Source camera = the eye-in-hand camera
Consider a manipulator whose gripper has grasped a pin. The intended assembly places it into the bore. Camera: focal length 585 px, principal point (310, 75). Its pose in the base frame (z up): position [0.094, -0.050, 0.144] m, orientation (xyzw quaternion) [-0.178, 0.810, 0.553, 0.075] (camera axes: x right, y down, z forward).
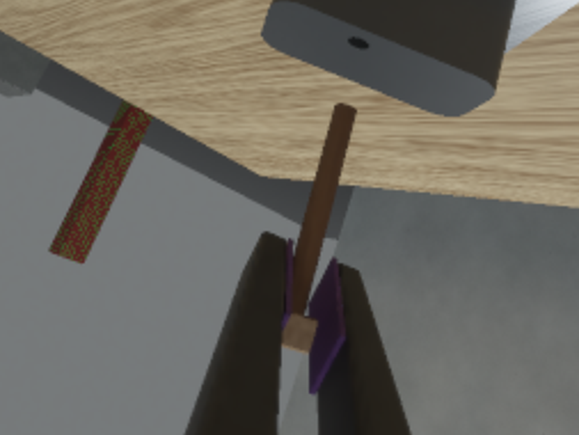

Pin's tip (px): (345, 108)
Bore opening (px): (358, 43)
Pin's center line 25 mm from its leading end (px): (320, 202)
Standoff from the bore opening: 1.95 cm
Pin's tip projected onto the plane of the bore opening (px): (367, 43)
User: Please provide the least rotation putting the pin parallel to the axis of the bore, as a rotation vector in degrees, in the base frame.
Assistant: [-3, 3, 0]
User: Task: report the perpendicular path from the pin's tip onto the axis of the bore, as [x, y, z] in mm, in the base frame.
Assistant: [2.1, 1.8, 0.0]
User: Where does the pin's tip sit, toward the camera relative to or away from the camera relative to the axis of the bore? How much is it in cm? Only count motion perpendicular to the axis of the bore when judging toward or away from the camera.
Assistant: 0.15 cm toward
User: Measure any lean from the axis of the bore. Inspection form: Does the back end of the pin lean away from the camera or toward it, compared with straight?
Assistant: The back end leans 2° toward the camera.
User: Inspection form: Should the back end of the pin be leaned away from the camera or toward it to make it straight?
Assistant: The back end should be leaned 2° away from the camera.
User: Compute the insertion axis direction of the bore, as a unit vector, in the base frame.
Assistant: [0.00, 0.00, -1.00]
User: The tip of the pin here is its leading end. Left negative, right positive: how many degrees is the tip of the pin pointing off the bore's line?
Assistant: -3°
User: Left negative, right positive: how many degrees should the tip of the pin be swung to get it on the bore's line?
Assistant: 3°
